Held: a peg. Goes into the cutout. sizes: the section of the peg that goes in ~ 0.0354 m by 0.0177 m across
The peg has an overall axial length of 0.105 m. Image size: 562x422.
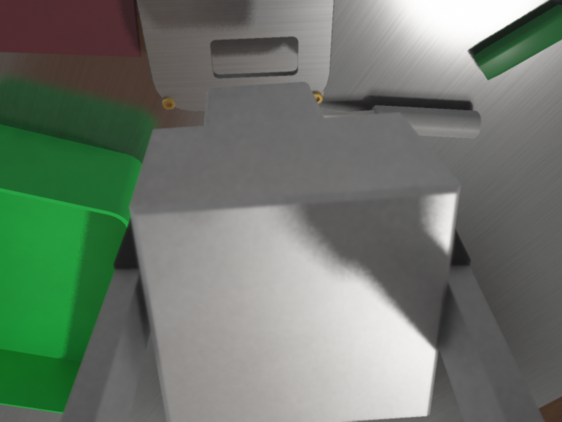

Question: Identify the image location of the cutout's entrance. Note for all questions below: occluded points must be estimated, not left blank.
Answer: (254,58)
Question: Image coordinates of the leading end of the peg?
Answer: (258,109)
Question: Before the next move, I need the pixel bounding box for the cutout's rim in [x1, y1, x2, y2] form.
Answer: [209, 36, 298, 78]
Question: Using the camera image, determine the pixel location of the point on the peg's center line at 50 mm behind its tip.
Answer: (270,175)
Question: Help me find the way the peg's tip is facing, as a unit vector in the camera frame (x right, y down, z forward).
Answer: [-0.03, -0.43, 0.90]
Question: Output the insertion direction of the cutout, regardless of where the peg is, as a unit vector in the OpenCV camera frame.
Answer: [0.02, -0.66, 0.75]
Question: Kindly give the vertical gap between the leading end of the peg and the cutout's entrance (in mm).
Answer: 42.8 mm
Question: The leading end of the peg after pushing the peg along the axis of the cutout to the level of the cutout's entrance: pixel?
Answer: (258,47)
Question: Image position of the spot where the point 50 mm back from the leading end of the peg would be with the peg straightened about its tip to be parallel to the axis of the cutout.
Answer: (259,216)
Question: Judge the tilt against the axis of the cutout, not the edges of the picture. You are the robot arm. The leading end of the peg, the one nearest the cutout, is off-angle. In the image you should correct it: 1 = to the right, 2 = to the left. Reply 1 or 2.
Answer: 1
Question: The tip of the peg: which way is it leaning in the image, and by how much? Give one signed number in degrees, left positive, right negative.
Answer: 3°
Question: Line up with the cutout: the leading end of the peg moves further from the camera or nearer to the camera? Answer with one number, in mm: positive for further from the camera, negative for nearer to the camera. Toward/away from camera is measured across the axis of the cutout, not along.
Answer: 4.9
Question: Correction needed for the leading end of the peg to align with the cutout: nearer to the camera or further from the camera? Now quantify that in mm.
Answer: Further, 4.9 mm
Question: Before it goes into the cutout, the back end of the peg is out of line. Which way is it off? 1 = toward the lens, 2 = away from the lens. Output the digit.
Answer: 1
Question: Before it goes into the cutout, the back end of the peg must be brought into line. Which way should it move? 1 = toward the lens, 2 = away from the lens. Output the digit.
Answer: 2
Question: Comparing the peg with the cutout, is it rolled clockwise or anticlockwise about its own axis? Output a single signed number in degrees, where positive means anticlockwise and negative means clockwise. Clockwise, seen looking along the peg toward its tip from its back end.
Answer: 0
